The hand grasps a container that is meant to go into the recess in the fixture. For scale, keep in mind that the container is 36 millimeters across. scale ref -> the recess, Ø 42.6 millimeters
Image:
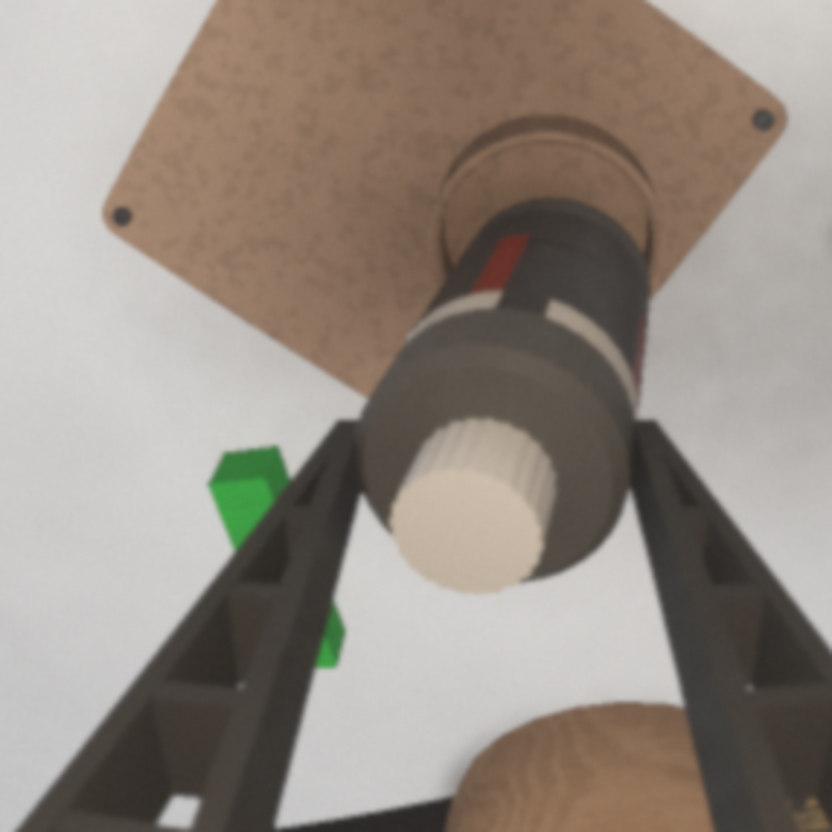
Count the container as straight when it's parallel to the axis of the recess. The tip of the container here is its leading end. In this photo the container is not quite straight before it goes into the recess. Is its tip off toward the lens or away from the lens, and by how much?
Away from the lens, 2.1°
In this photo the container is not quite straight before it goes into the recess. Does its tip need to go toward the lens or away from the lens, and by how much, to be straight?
Toward the lens, 2.1°
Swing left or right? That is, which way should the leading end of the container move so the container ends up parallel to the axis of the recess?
left
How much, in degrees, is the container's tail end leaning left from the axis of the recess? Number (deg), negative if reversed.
8.1
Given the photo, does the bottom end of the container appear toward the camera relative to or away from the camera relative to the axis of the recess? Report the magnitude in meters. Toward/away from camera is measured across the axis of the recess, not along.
away, 0.0029 m
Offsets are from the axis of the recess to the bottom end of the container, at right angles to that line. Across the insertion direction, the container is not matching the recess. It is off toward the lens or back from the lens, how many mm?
Back from the lens, 2.9 mm.
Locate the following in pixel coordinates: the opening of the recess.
(546, 249)
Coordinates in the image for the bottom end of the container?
(555, 286)
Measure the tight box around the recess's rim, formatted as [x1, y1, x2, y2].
[439, 145, 654, 346]
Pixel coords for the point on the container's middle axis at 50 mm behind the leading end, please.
(510, 411)
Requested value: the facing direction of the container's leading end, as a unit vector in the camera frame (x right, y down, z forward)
[0.21, -0.28, 0.94]
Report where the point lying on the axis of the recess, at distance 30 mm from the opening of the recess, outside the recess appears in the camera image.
(548, 312)
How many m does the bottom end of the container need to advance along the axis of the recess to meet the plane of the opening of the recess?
0.0118 m
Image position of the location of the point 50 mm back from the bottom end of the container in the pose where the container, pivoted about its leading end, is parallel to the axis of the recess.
(560, 423)
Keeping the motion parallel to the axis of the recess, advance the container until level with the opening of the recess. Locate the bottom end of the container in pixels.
(554, 263)
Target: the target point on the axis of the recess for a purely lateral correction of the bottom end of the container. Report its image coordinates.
(547, 272)
